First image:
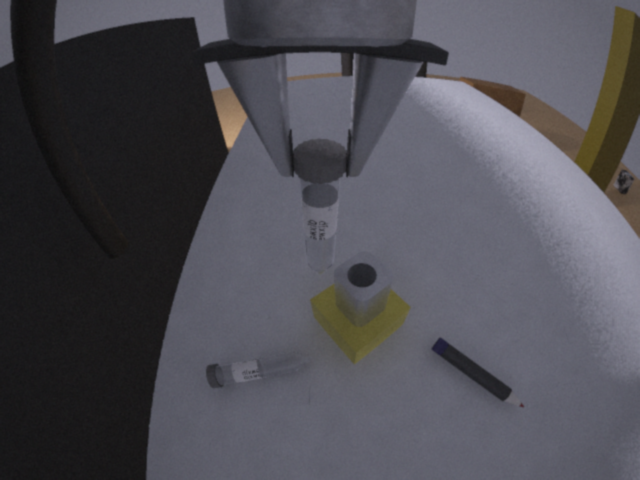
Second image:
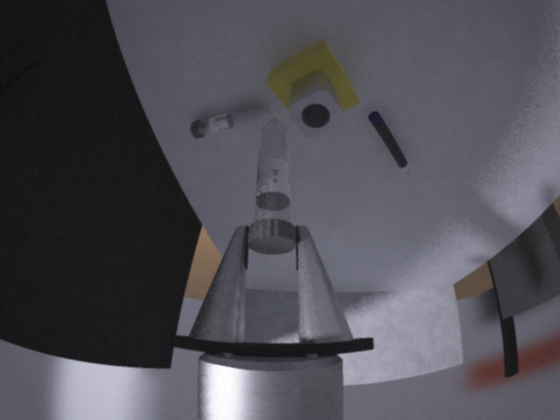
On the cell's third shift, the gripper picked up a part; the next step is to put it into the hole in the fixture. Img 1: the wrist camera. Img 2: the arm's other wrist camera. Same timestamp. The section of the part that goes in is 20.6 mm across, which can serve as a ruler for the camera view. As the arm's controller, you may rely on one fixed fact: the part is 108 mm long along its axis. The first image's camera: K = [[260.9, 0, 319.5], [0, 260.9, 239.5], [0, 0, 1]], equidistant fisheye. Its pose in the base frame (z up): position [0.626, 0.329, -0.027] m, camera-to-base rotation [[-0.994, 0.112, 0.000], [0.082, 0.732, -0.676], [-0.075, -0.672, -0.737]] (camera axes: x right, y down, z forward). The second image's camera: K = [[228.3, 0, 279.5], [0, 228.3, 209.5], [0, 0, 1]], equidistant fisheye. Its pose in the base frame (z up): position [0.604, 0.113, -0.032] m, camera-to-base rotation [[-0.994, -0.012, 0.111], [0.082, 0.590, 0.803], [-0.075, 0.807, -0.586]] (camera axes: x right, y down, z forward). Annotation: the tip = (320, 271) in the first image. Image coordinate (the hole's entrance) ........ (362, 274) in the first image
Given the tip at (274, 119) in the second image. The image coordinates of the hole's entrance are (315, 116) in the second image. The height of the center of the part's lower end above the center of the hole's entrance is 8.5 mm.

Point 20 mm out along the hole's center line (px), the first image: (363, 259)
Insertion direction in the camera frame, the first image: [0.08, 0.67, 0.74]
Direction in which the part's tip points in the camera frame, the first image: [0.00, 0.62, 0.79]
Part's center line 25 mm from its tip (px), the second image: (274, 139)
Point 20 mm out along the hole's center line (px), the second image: (316, 129)
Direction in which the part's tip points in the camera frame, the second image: [0.00, -0.85, 0.53]
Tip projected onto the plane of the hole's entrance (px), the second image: (275, 114)
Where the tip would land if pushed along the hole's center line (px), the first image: (320, 277)

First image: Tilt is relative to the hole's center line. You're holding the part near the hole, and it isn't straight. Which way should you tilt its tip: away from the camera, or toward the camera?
toward

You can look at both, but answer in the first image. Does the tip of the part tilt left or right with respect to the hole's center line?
Left

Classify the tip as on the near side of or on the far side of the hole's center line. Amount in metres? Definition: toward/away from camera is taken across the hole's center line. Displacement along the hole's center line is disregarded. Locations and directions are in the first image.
0.0018 m to the near side

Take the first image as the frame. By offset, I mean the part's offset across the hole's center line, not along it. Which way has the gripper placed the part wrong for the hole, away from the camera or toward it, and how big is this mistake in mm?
Toward the camera, 1.8 mm.
